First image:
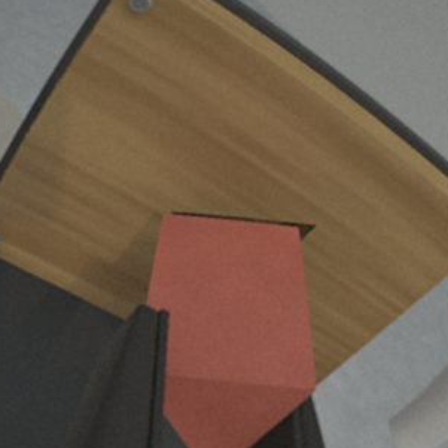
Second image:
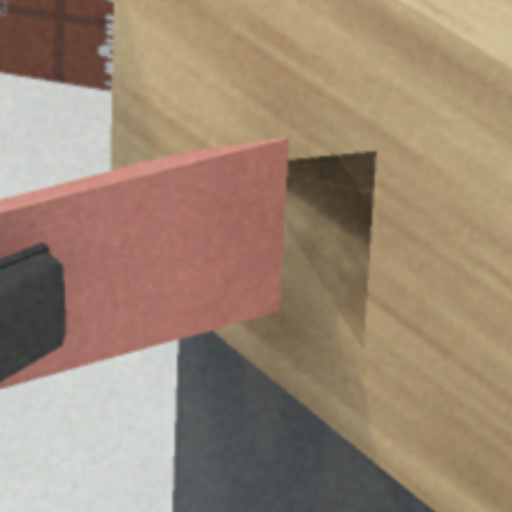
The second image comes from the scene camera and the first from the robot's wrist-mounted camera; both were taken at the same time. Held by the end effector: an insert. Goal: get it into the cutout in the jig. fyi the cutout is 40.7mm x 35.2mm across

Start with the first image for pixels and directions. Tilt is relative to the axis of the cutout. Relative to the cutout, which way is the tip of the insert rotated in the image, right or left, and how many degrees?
Right, 2 degrees

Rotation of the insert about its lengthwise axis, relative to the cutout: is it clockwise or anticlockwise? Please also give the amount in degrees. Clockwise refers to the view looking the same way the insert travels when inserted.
Anticlockwise, 1°

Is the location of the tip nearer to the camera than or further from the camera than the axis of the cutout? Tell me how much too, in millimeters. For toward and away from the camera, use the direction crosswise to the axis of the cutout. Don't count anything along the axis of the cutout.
Nearer, 7.8 mm

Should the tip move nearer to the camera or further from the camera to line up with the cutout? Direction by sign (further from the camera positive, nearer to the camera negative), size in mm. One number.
7.8

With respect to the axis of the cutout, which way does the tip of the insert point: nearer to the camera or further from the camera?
Further

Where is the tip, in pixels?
(227, 252)

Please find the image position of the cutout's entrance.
(239, 251)

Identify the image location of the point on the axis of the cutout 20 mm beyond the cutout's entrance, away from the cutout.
(241, 295)

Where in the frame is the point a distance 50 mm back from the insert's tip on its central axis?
(222, 381)

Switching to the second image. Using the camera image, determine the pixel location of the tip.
(251, 199)

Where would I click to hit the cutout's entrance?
(327, 221)

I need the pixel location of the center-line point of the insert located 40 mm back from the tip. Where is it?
(53, 252)

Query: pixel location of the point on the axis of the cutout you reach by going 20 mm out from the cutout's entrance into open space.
(234, 251)

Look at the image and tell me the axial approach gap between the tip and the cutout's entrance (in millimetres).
11.1 mm

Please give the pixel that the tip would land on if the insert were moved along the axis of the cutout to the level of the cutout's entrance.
(302, 183)

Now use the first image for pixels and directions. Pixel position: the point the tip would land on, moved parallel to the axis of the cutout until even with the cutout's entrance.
(226, 229)

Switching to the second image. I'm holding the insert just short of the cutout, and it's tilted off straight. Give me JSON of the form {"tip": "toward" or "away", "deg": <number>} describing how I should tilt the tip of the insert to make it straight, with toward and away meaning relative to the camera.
{"tip": "away", "deg": 2}

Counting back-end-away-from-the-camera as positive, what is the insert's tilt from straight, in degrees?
2 degrees

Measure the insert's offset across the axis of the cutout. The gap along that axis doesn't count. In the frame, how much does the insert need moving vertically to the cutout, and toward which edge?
7.7 mm, toward the bottom edge
